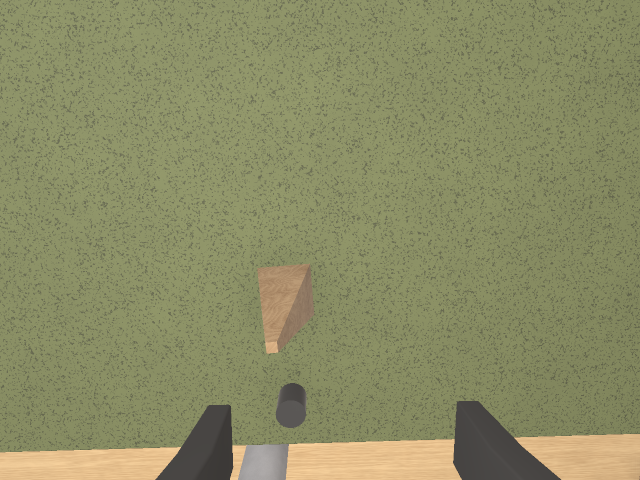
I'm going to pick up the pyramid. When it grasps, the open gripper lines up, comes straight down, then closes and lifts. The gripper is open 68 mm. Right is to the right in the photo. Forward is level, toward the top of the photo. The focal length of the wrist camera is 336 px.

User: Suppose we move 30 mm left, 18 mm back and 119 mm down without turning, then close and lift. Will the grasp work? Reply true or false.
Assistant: true
